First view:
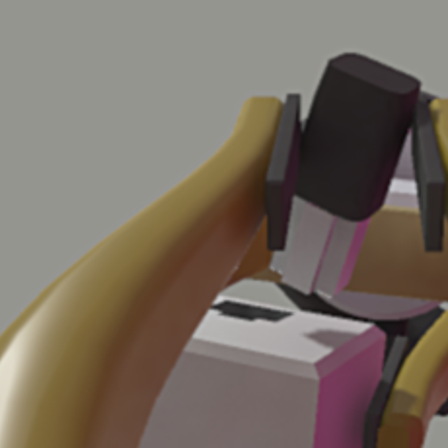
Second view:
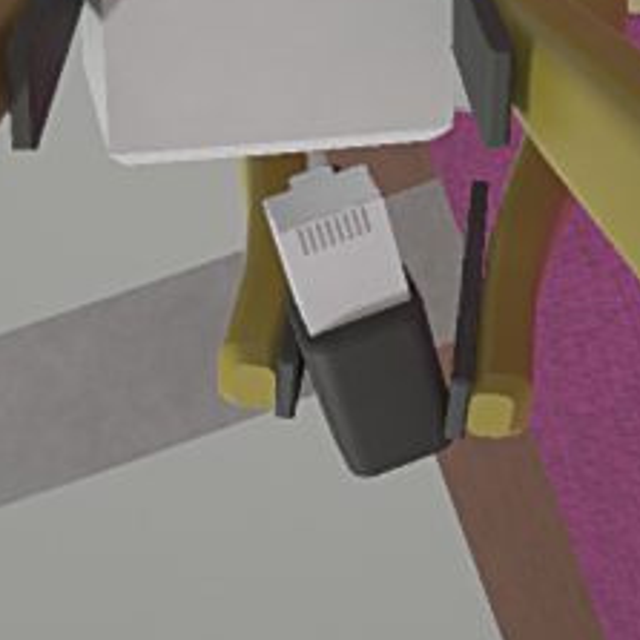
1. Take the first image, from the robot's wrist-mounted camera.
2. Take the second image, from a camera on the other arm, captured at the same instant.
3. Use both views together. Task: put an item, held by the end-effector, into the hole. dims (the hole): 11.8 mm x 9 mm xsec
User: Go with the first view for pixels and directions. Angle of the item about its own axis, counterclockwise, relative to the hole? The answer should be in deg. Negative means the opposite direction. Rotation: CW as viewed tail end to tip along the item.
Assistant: -1
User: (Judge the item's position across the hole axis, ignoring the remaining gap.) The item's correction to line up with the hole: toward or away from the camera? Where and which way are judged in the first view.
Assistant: Away
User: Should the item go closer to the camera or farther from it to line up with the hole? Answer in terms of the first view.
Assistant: Farther
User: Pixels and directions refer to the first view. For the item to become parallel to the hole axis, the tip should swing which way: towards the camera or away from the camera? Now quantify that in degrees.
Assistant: Towards, 17°
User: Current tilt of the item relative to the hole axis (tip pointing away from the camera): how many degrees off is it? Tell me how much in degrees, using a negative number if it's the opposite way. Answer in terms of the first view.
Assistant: 17
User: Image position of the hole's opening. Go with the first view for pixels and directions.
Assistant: (250, 310)
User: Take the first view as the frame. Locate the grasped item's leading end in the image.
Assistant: (308, 277)
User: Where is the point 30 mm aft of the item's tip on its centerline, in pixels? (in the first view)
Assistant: (362, 112)
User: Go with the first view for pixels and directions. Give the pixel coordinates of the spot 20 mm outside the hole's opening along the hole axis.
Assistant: (260, 193)
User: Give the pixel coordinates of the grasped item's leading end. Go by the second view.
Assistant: (321, 197)
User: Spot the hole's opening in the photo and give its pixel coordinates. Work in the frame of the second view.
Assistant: (227, 136)
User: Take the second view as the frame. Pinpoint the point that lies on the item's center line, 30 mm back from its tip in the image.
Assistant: (381, 394)
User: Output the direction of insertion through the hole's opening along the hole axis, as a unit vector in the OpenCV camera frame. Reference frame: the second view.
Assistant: [-0.02, -0.97, -0.22]
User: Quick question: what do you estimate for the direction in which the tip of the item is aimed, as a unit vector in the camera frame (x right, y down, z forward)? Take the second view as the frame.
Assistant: [-0.26, -0.85, -0.45]
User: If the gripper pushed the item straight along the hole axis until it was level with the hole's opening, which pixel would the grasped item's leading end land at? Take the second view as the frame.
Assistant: (320, 130)
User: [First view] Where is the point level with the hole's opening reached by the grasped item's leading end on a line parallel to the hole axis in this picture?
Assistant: (304, 320)
